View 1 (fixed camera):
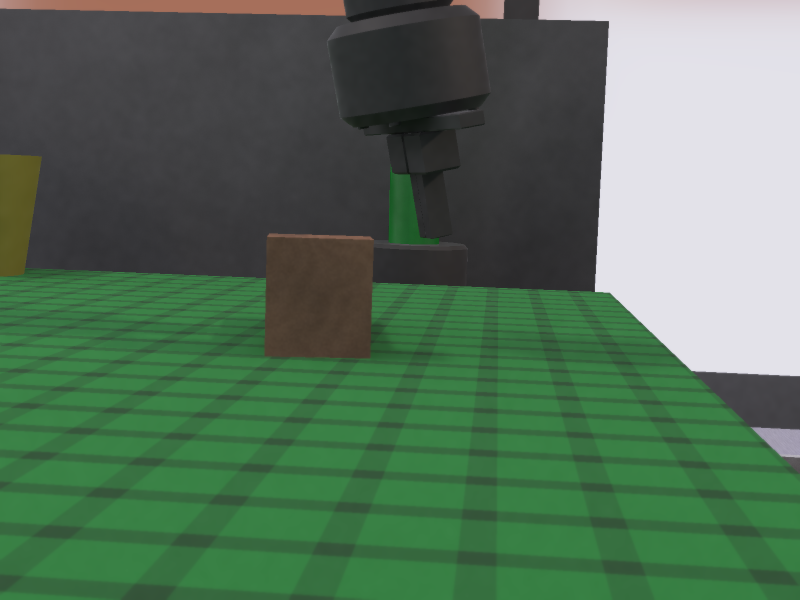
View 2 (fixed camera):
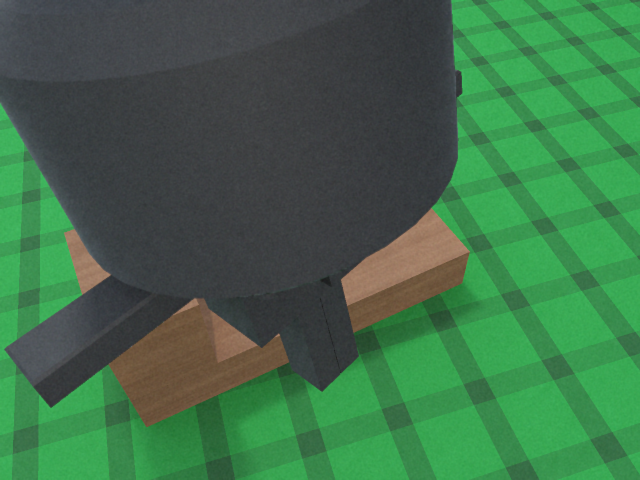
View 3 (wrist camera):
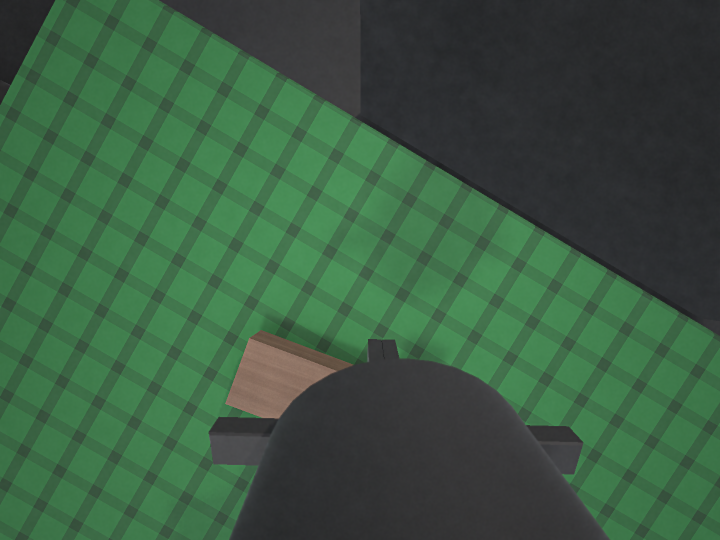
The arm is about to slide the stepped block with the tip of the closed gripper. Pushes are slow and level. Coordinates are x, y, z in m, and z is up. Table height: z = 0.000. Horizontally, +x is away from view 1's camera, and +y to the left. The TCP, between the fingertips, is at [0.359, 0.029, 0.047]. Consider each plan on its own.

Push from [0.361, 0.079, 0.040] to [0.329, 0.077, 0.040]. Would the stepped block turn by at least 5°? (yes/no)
no

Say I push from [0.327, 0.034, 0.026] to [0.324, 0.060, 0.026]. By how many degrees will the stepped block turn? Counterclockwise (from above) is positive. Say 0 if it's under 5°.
-12

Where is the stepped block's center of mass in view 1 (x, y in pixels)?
[317, 306]

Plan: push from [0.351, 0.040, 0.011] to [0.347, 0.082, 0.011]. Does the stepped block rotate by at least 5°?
Yes

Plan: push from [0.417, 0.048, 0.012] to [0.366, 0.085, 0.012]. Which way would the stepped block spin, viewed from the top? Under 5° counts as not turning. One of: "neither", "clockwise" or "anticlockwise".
anticlockwise

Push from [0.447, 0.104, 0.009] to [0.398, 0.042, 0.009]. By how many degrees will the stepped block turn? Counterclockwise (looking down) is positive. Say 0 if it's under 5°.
-29

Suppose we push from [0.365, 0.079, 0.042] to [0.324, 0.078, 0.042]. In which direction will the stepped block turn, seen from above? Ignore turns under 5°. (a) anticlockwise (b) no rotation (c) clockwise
b

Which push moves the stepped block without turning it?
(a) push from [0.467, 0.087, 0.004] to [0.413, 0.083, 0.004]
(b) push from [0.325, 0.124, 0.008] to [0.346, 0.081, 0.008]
(a)

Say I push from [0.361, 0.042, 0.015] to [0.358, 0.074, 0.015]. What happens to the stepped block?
It slides, and turns counterclockwise by about 20° (seen from above).

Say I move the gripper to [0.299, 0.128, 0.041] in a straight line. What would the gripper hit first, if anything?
The stepped block

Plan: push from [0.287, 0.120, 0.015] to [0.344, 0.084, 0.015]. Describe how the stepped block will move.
It slides, and turns counterclockwise by about 15° (seen from above).

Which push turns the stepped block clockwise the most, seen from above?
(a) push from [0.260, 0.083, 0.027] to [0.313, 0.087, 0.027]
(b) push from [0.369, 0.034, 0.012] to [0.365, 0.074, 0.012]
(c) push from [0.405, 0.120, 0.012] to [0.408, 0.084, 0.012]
(c)
